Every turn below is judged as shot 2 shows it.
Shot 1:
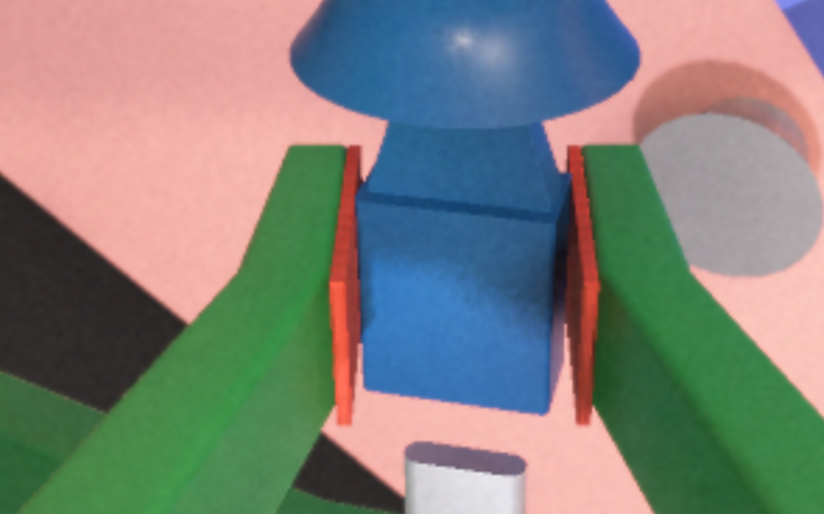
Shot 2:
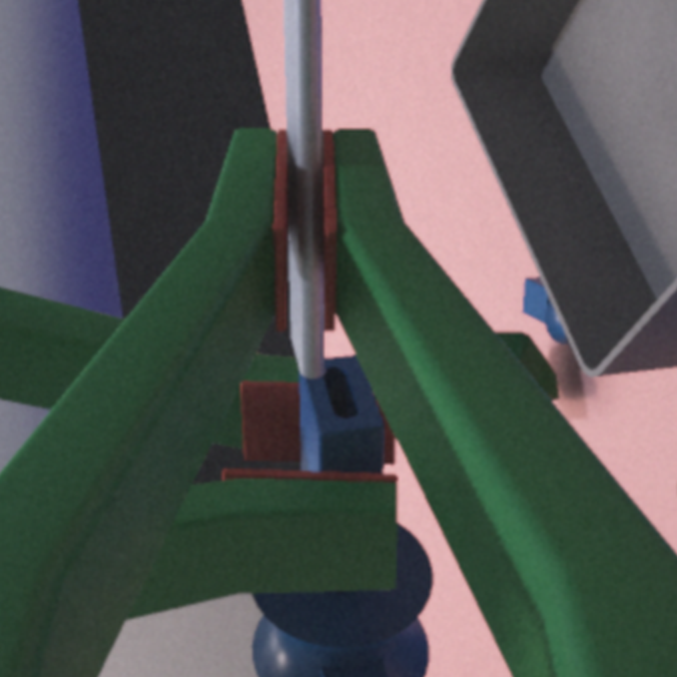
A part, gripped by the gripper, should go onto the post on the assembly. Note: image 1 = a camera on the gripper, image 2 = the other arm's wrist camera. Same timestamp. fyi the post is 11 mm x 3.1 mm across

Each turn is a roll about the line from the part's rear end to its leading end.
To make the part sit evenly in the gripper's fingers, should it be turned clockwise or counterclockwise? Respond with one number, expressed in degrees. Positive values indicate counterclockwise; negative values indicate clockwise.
-13
